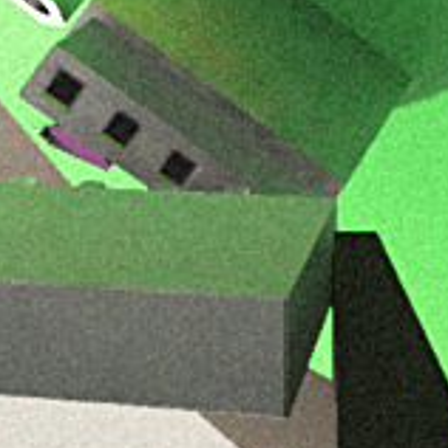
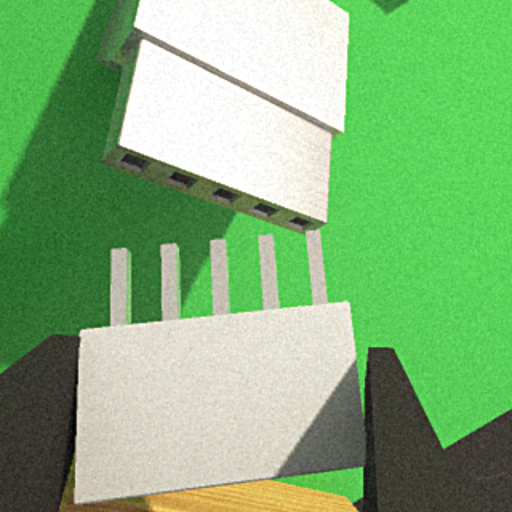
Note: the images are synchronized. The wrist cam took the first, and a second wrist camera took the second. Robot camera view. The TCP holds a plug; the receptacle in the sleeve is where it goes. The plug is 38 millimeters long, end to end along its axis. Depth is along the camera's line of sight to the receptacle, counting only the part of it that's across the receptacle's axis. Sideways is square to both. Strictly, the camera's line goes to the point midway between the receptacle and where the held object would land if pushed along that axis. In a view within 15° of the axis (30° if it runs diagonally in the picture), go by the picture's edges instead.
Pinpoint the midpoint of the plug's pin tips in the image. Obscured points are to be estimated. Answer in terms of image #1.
(166, 194)

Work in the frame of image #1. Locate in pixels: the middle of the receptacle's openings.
(177, 170)

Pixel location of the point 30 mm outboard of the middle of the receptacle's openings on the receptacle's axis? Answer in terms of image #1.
(129, 273)

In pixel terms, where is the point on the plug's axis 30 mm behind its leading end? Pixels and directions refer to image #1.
(51, 295)

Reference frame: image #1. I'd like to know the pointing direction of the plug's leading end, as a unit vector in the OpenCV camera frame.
[0.15, -0.17, 0.97]

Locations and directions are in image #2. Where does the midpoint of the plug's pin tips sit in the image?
(218, 241)

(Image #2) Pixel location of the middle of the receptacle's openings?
(224, 196)

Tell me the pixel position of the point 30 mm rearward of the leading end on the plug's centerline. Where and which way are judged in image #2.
(227, 424)

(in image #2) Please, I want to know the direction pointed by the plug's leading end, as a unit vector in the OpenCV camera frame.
[-0.12, -0.94, 0.31]

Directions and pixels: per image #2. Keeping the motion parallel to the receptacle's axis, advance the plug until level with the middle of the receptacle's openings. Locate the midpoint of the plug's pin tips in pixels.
(224, 196)

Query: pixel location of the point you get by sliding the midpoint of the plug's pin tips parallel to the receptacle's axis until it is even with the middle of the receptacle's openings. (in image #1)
(177, 170)

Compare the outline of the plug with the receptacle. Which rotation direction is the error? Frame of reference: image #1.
Counterclockwise

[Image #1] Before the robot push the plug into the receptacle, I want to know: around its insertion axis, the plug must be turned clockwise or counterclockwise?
Clockwise

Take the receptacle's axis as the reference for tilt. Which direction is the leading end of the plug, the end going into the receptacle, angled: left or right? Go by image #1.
right

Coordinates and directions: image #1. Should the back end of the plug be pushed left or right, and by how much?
Right, 9°

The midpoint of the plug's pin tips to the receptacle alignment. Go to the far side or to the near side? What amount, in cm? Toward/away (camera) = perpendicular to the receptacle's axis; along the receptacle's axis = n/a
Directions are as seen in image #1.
0.0 cm

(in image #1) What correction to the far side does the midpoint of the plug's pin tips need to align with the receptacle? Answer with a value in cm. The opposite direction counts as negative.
0.0
